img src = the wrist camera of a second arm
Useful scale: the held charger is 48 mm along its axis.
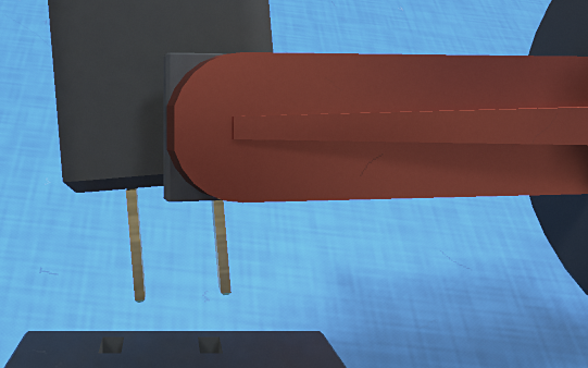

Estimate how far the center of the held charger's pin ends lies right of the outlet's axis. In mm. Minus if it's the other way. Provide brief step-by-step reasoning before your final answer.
Tip at [182, 295], outlet at [160, 344]
Gap along the axis ≈ 2.4 mm
Pushed straight in, it lands at [182, 311]
Its miss has a component of 21.9 px right
Scale that way ≈ 7.15 px/mm
Offset = 21.9 / 7.15 = 3.1 mm
=> 3.1

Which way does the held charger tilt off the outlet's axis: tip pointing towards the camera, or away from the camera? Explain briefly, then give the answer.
If it were straight, the held charger would be seen about 78° from end-on
It's seen about 81° from end-on
Its tail end leans 81 - 78 = 3° away from the camera, so its tip points towards the camera
=> Towards

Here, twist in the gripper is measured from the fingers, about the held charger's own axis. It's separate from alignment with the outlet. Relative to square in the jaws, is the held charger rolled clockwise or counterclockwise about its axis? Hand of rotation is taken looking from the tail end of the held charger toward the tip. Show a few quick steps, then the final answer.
Across its tip, its midline runs from [135, 299] to [229, 291]
Square in the fingers, that would run from [137, 301] to [226, 289]
So it's rolled about 17° clockwise
=> Clockwise

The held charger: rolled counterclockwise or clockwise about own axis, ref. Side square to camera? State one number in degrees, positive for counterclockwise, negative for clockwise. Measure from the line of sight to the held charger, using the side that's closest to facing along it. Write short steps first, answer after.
Across its tip, its midline runs from [135, 299] to [229, 291]
Square to the camera, that would run from [135, 299] to [229, 291]
So it's rolled about 0°
=> 0

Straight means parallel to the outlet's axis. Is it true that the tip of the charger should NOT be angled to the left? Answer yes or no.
no

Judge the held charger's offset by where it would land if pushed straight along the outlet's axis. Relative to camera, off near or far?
Far

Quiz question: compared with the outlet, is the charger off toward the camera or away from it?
Away from it
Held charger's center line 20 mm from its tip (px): [171, 162]
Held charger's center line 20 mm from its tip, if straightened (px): [182, 162]
